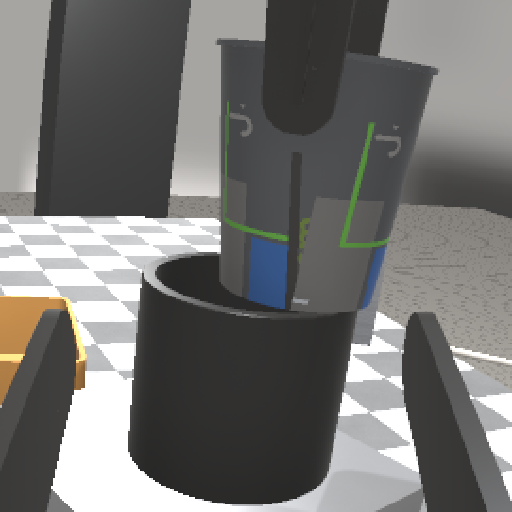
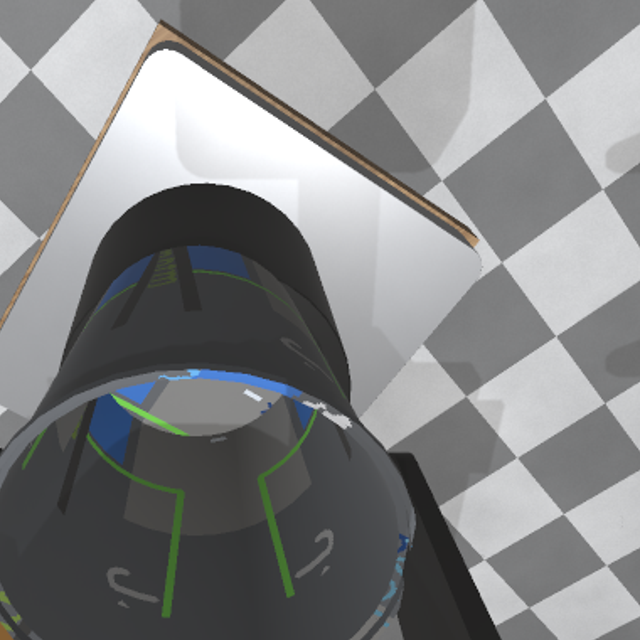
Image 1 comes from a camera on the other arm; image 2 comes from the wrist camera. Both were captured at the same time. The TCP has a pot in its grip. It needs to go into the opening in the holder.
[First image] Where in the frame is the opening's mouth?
[251, 281]

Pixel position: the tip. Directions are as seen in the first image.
[295, 287]

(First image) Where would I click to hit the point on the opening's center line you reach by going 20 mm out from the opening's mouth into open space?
[258, 223]

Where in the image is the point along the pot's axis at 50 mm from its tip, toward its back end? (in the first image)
[316, 140]

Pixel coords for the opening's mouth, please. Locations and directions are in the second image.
[203, 401]

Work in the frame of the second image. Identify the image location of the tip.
[196, 348]

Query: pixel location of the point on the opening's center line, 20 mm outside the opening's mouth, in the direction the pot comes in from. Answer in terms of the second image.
[204, 444]

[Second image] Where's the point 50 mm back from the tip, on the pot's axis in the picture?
[195, 464]

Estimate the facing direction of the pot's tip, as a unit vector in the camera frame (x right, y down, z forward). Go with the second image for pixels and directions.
[0.01, -0.53, 0.85]

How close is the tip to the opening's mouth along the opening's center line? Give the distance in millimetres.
0 mm

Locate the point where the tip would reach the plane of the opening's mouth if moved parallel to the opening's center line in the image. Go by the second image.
[196, 347]

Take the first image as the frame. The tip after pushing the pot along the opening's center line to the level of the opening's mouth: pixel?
[295, 288]

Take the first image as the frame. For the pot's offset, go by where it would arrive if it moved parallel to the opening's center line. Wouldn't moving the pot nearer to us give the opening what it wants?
No

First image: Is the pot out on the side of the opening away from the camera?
No
